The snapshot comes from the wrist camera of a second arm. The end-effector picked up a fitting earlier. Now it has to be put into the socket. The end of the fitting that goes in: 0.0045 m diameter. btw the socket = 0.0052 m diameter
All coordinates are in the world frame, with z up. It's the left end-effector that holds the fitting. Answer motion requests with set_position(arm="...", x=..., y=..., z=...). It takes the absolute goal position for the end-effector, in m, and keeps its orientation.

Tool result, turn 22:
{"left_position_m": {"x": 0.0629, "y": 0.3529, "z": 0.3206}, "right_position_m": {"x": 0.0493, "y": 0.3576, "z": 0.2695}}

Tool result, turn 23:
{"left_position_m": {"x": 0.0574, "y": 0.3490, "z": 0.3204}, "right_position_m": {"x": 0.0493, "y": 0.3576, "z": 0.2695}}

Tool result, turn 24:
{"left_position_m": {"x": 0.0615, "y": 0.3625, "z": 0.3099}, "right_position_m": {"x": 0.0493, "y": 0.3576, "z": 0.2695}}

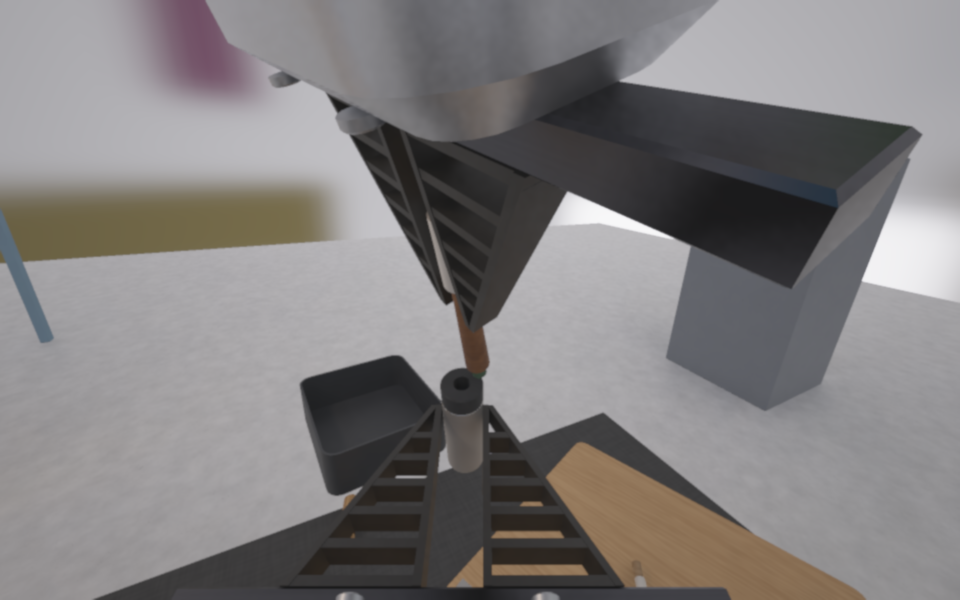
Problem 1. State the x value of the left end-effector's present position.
0.0615
